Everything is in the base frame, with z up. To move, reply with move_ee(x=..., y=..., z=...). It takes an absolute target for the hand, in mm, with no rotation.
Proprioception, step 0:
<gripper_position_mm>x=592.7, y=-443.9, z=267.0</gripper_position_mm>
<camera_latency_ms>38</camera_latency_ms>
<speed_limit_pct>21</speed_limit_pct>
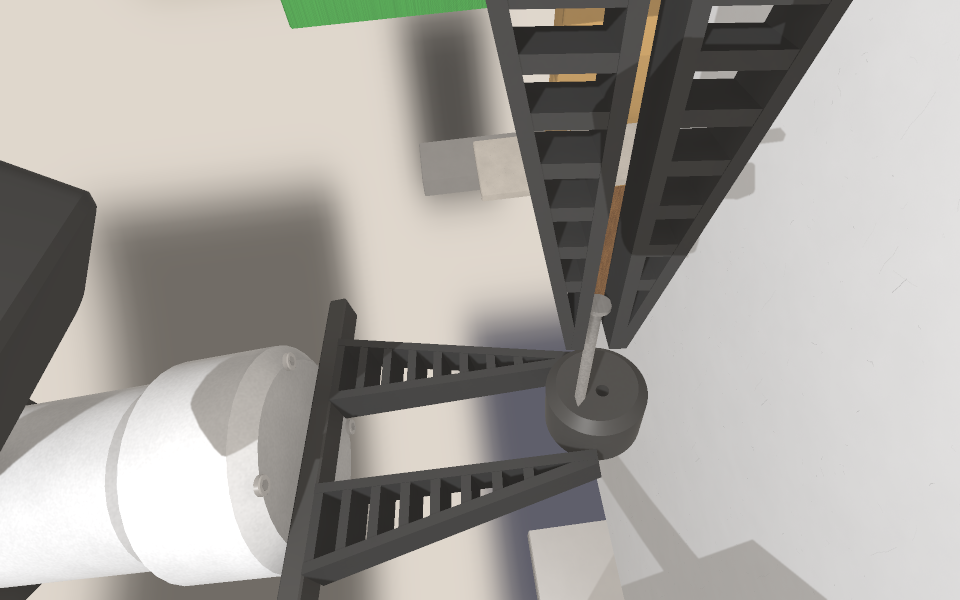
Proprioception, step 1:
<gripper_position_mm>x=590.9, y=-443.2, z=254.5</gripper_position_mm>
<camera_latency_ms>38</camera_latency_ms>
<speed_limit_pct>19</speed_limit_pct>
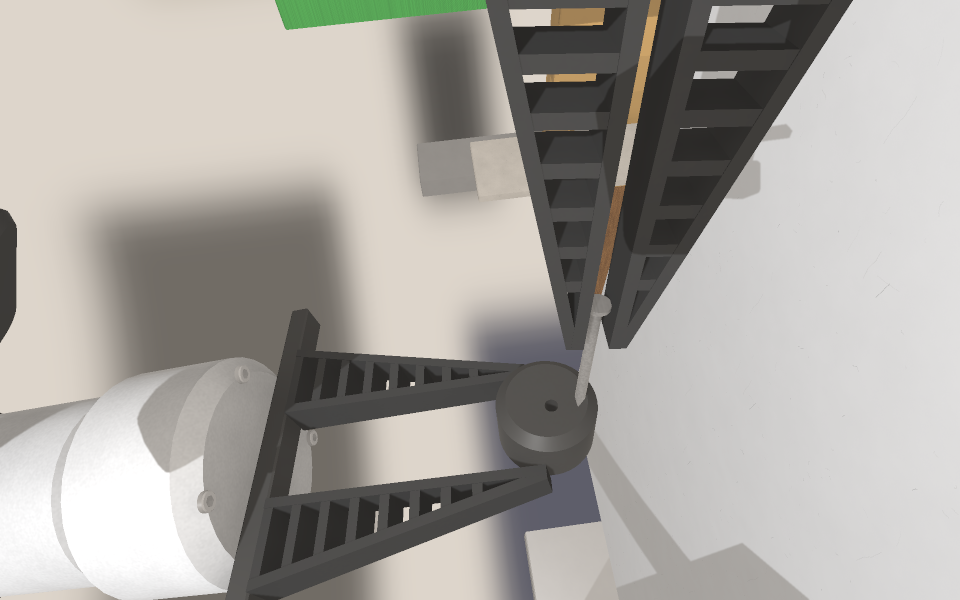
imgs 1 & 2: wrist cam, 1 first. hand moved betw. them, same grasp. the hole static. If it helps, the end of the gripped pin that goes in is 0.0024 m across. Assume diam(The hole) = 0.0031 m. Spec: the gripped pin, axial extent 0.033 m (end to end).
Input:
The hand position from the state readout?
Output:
x=590.9, y=-443.2, z=254.5

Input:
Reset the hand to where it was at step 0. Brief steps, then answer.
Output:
Now at x=590.9, y=-443.2, z=254.5
Move by x=1.8, y=-0.7, z=12.5
x: 590.9 + 1.8 = 592.7
y: -443.2 - 0.7 = -443.9
z: 254.5 + 12.5 = 267.0
Answer: move_ee(x=592.7, y=-443.9, z=267.0)
